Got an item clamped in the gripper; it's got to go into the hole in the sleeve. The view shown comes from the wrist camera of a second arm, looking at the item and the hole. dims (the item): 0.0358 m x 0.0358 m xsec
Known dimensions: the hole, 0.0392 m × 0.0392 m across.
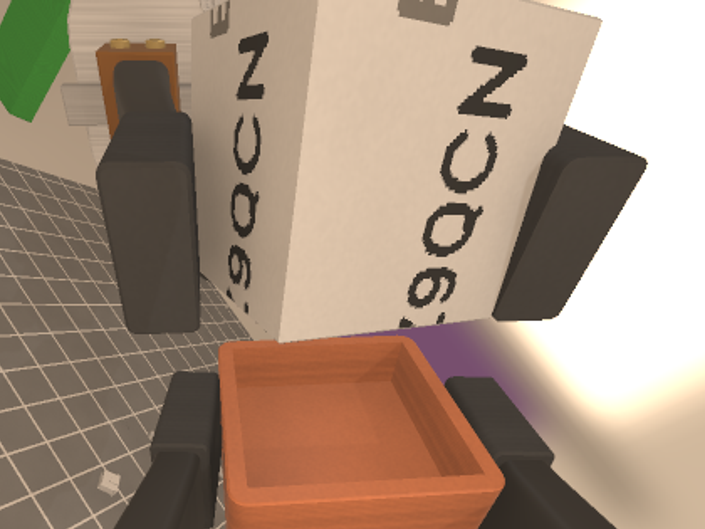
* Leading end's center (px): [325, 289]
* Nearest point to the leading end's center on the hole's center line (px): [359, 299]

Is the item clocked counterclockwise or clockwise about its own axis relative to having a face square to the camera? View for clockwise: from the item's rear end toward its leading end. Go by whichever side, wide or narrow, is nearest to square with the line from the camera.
Counterclockwise
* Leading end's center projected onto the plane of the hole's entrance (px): [311, 390]
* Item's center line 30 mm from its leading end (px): [363, 65]
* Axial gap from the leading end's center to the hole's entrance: 21.9 mm
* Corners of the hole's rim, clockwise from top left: [232, 348], [402, 342], [485, 474], [247, 488]

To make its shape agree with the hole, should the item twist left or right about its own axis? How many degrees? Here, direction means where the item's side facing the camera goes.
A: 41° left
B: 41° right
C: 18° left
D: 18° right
C
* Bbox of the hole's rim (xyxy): [232, 342, 485, 488]

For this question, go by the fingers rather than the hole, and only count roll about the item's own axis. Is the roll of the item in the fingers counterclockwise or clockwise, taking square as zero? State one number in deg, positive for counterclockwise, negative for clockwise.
+18

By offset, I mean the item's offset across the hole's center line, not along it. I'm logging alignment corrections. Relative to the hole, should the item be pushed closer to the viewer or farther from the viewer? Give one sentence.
It should be pushed closer to the viewer.

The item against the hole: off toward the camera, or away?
away
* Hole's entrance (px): [339, 401]
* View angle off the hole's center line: 50°
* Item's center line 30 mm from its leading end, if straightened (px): [357, 64]

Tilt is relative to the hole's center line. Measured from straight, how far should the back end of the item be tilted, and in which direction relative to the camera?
10°, toward the camera
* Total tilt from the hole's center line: 10°
